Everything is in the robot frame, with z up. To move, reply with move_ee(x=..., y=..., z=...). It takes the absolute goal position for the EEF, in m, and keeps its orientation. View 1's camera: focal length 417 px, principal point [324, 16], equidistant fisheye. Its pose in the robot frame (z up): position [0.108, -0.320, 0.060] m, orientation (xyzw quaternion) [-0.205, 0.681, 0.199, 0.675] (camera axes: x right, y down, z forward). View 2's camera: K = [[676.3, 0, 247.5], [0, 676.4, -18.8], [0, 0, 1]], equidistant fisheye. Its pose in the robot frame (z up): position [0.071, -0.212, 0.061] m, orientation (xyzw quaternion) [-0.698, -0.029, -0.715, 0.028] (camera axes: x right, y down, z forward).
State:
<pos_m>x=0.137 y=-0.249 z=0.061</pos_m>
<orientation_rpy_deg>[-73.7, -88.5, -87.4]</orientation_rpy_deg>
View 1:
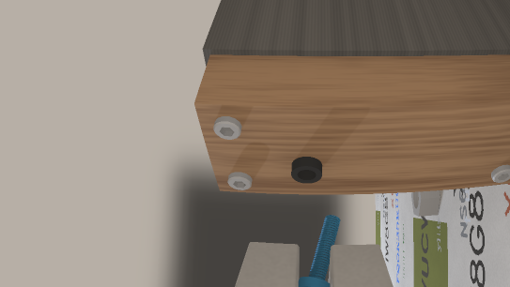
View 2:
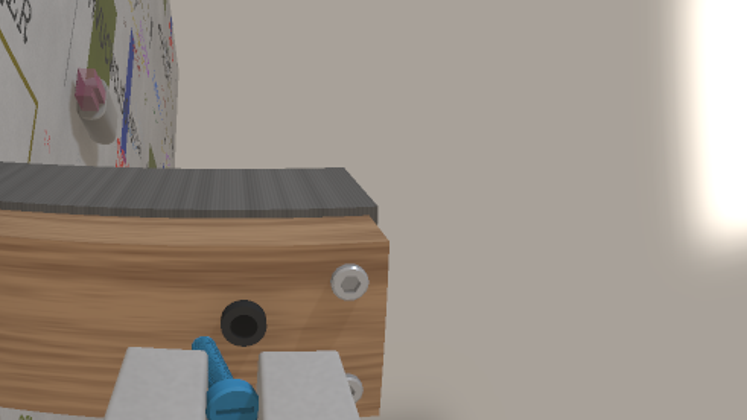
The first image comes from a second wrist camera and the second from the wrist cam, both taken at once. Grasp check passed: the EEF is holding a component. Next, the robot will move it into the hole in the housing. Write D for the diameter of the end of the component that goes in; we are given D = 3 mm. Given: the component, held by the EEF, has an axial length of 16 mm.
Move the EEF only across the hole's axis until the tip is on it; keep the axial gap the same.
move_ee(x=0.137, y=-0.251, z=0.066)
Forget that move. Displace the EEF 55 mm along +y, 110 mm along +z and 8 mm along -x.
move_ee(x=0.129, y=-0.194, z=0.171)
